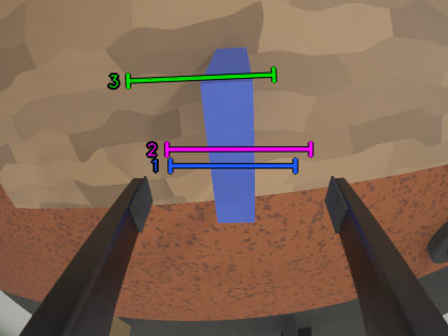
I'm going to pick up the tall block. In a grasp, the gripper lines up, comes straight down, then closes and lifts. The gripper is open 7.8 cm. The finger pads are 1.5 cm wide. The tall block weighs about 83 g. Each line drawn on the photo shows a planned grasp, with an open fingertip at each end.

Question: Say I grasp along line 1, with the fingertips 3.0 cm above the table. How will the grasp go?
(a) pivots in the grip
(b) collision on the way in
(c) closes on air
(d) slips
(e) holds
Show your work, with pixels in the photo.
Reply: Open fingertips: (170, 165) and (295, 165)
Way in: clear.
The fingers overlap it by 4.2 cm from their tips.
Width at the pads: 1.7 cm
Once gripped, the pads press on it head-on.
Weight: about 83 g
Center of mass: (233, 125), 3.2 cm horizontally from the middle of where it's gripped
The pads can hold that.
Answer: e
